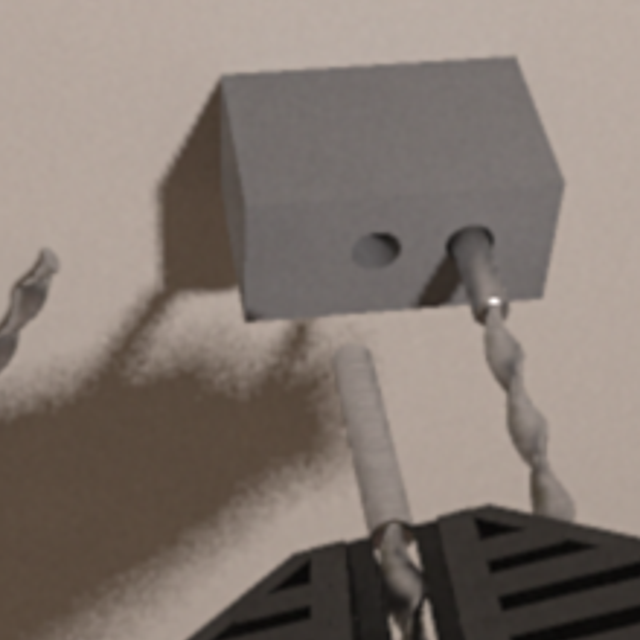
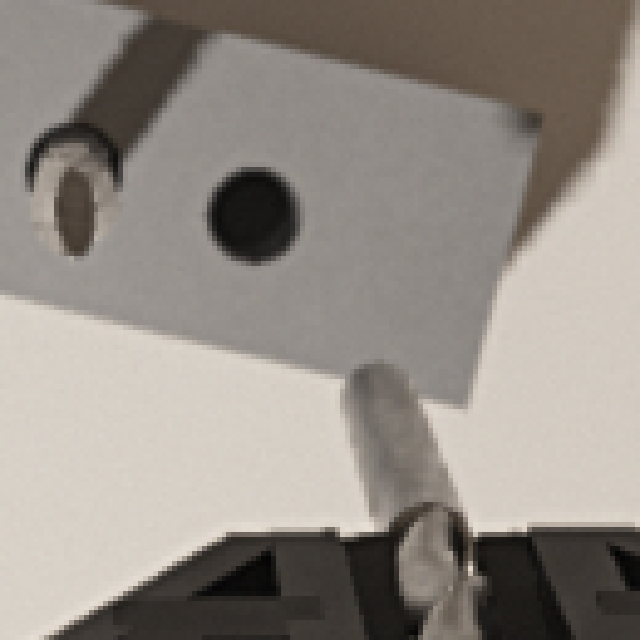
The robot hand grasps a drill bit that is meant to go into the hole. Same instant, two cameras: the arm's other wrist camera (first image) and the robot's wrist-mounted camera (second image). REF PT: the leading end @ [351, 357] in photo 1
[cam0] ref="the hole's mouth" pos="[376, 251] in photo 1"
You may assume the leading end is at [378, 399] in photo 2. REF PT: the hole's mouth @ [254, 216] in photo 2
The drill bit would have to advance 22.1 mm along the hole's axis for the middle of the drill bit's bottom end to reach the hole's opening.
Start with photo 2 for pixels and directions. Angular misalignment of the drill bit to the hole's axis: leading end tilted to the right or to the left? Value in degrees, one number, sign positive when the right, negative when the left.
0

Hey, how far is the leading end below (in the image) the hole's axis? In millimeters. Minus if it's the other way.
+8.1

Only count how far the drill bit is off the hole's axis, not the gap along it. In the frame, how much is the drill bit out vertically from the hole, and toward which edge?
8.1 mm, toward the bottom edge

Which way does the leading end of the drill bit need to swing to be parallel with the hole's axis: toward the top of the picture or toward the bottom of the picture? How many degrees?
Down, 8°

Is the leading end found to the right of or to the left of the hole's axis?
Right

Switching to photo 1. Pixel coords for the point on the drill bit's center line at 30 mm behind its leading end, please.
[401, 575]

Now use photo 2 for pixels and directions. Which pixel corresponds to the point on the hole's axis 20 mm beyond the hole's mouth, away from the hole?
[276, 238]

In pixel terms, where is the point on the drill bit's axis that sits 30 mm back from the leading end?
[439, 581]

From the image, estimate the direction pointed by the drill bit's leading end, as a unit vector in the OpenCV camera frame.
[-0.03, -0.21, 0.98]

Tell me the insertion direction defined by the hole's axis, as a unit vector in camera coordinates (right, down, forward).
[-0.04, -0.07, 1.00]

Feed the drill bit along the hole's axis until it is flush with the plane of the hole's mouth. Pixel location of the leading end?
[342, 356]

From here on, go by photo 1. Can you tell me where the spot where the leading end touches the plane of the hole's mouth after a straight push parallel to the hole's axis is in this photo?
[317, 210]

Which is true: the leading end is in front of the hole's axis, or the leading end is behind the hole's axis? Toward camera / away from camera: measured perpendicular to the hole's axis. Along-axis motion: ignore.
In front
